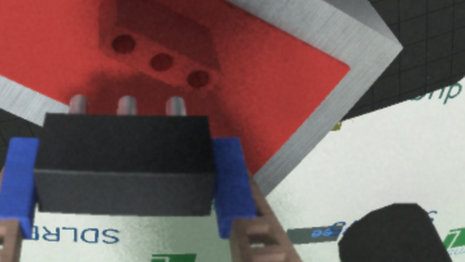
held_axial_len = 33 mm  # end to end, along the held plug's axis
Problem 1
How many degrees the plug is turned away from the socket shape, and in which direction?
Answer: 30° counterclockwise
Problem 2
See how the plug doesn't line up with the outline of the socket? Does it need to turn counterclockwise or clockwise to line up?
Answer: clockwise
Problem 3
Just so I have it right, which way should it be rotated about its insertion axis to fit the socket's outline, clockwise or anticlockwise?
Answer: Clockwise
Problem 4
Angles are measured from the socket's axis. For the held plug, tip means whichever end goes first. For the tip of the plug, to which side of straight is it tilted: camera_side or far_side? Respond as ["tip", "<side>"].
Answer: ["tip", "far_side"]
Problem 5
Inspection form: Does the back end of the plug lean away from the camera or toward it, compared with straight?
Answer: The back end leans 3° toward the camera.
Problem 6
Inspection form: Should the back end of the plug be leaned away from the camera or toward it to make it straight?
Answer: The back end should be leaned 3° away from the camera.
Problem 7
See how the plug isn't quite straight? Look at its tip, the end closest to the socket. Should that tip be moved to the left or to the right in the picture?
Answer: Left
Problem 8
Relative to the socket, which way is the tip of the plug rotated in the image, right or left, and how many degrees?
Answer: Right, 3 degrees
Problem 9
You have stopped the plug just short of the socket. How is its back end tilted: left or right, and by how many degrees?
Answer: Left, 3°
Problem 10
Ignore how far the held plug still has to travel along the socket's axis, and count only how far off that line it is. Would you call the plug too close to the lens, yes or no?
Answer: No
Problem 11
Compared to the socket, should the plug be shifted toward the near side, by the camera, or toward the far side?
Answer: Toward the near side, 0.7 mm.
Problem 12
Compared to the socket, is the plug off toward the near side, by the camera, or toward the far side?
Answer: Toward the far side, 0.7 mm.
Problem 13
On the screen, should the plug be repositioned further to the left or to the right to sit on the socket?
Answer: It should be repositioned further to the right.
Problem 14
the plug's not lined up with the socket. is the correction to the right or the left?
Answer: to the right
